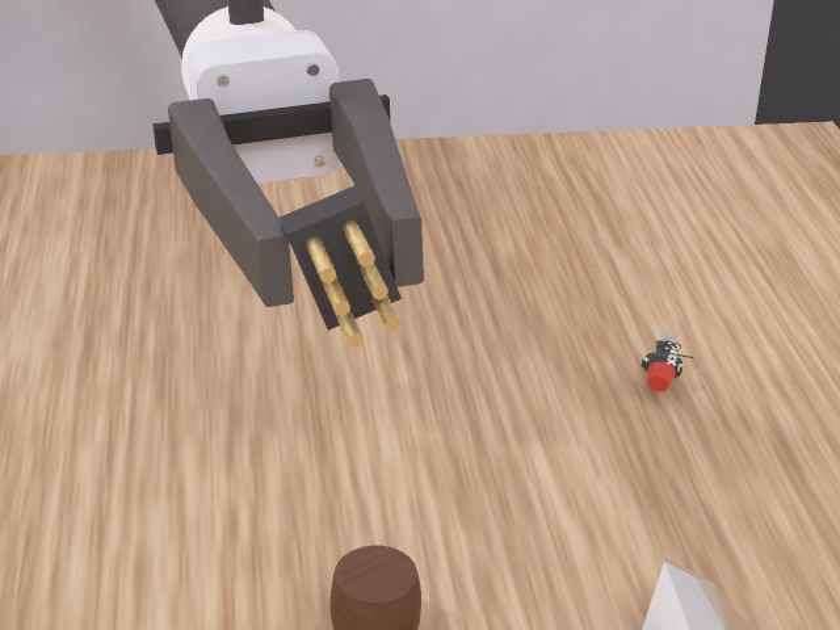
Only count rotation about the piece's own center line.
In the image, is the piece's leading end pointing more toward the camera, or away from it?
Toward

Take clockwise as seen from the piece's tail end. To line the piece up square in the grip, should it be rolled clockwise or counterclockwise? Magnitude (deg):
Counterclockwise, 16.6°
